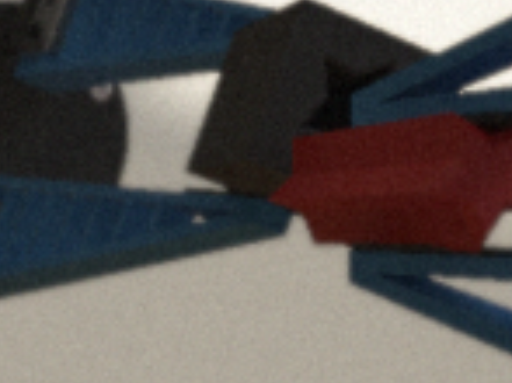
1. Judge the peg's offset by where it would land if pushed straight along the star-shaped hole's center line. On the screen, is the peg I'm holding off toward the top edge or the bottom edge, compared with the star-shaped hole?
bottom
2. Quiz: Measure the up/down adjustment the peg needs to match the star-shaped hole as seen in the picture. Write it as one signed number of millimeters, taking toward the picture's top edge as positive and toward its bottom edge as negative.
+8.0 mm
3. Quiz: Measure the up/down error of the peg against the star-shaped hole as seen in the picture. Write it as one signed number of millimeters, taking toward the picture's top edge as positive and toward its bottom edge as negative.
-8.0 mm
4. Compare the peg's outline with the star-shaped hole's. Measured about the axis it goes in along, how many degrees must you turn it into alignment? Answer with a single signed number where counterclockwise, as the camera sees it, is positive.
+4 degrees
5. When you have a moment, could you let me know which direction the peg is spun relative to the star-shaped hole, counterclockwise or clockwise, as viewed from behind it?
Clockwise
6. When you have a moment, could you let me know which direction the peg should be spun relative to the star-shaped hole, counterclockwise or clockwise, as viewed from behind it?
Counterclockwise
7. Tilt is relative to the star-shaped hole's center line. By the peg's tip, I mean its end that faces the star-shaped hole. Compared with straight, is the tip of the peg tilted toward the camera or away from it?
The tip is tilted 2° toward the camera.
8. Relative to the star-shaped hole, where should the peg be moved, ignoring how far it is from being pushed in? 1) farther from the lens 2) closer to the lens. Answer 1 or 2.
1
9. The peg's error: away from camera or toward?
Toward the camera.
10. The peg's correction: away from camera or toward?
Away from the camera.
